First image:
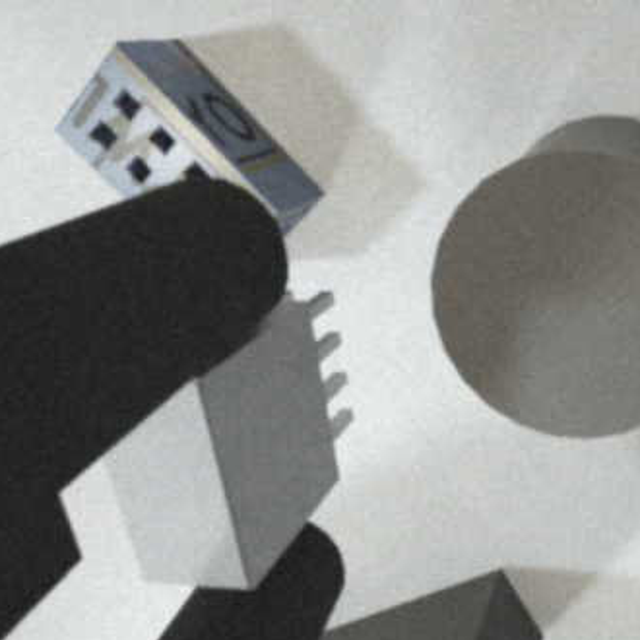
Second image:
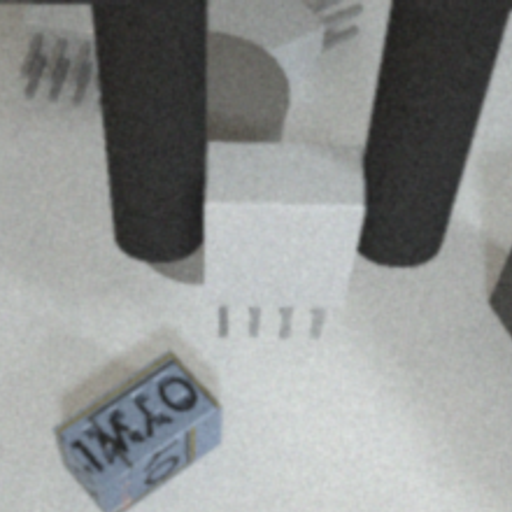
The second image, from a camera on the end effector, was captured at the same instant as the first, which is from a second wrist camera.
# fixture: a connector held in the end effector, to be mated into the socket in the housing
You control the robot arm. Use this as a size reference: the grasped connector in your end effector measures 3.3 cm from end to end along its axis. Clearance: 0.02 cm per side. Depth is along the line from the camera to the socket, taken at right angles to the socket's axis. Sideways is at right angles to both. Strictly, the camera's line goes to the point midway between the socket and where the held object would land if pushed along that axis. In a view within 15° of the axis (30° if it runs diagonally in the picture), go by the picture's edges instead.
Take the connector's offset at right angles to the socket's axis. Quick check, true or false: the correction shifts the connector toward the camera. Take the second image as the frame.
True
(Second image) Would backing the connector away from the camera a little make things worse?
Yes
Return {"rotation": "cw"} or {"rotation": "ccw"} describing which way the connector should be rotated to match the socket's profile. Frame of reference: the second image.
{"rotation": "ccw"}
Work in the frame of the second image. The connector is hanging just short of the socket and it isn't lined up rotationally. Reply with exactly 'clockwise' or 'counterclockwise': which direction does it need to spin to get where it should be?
counterclockwise
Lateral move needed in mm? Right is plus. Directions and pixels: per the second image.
-21.6 mm
